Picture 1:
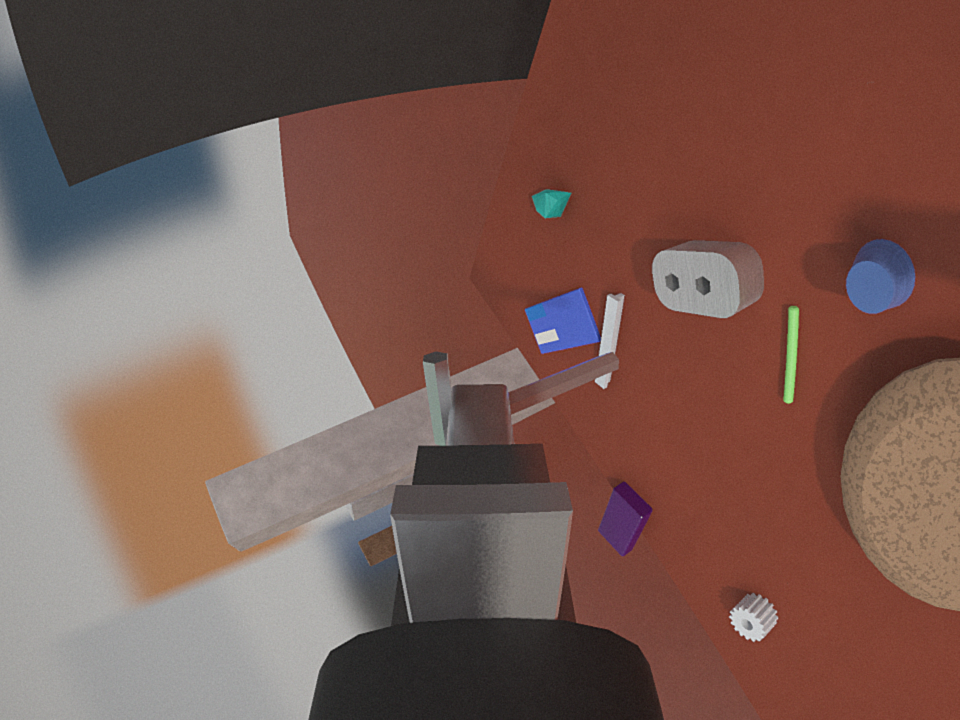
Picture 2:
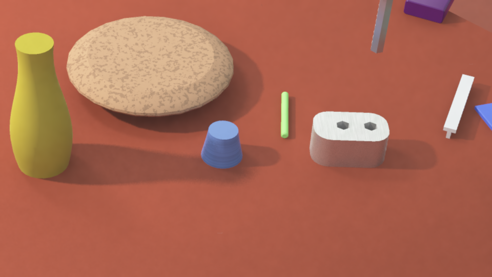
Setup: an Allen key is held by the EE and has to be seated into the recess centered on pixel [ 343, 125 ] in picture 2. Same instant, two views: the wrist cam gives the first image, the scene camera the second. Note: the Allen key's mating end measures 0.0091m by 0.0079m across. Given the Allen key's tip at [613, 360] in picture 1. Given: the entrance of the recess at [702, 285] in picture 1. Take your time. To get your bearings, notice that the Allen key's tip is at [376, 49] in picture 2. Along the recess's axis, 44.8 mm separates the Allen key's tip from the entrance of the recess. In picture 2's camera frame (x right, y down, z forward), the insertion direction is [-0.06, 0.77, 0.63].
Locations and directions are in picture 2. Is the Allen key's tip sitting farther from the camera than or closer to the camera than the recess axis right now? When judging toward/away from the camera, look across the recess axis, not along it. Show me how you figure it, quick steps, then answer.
Picture 2: leading end at [376, 49], recess at [343, 125]
Picture 1: leading end at [613, 360], recess at [702, 285]
Let g be the gap along the axis, d the offset away from picture 2's camera, and s the offset to the right in picture 2
s ≈ 13.4 mm
In picture 2 it looks 51.4 mm out along the axis: 0.79 g + 0.61 d - 0.01 s = 51.4
In picture 1 it looks 13.1 mm across the axis (down is positive): 0.8 d - 0.6 s = 13.1
Solving: g = 44.8 mm, d = 26.4 mm
Answer: farther

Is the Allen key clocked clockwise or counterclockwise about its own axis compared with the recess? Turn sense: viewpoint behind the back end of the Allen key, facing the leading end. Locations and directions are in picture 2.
clockwise

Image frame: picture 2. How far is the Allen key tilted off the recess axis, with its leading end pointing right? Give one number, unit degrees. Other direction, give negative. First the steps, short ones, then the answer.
Leading end at [376, 49]
30 mm back along its center line: [384, 11]
If it were straight, that would be at [383, 10]
The difference has a component of 0.7 px right
At about 1.61 px/mm, that's 0.7 / 1.61 = 0.4 mm
Its back end leans asin(0.4 / 30) = 1° that way, so its leading end points left
Answer: -1

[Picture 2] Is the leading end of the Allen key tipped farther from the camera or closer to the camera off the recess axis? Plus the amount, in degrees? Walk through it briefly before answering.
Leading end at [376, 49]
30 mm back along its center line: [384, 11]
If it were straight, that would be at [383, 10]
The difference has a component of 1.6 px closer to the camera
At about 0.84 px/mm, that's 1.6 / 0.84 = 1.9 mm
Its back end leans asin(1.9 / 30) = 4° that way, so its leading end points farther from the camera
Answer: farther, 4 deg
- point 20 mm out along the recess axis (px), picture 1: [676, 298]
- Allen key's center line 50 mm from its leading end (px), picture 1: [519, 399]
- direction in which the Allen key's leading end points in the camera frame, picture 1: [0.85, -0.30, 0.43]
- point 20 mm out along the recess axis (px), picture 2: [346, 100]
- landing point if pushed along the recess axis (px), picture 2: [367, 104]
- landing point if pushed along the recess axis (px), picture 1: [676, 327]

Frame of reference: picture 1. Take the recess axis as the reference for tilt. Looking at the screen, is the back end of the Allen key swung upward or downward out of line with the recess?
upward
